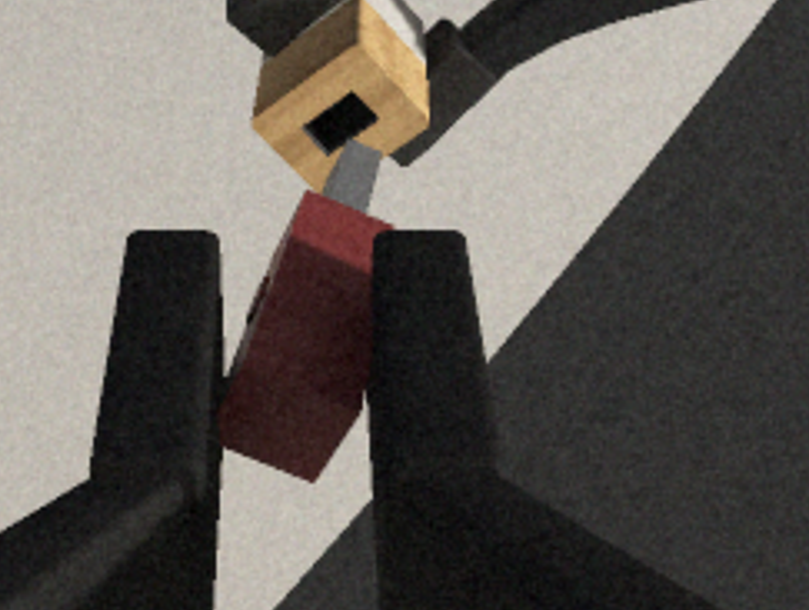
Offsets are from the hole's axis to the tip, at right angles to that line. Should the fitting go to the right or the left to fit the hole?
It should go to the left.
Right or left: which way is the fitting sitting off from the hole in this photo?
right
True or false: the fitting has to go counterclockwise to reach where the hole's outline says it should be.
False.
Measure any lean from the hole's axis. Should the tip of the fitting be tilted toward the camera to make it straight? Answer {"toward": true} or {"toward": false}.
{"toward": false}
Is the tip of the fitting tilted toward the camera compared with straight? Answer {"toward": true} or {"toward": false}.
{"toward": true}
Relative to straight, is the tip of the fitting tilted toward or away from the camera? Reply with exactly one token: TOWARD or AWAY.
TOWARD
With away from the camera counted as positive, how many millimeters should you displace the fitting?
1.5 mm
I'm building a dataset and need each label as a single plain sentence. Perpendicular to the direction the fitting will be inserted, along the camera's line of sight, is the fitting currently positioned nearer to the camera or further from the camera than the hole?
It is positioned nearer to the camera.
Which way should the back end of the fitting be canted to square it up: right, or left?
It should be canted right.
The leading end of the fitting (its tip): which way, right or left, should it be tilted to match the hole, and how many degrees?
Left, 8.6°
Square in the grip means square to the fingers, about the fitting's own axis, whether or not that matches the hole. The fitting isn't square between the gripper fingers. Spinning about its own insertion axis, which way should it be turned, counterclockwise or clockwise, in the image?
counterclockwise
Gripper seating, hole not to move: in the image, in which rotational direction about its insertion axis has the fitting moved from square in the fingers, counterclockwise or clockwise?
Clockwise
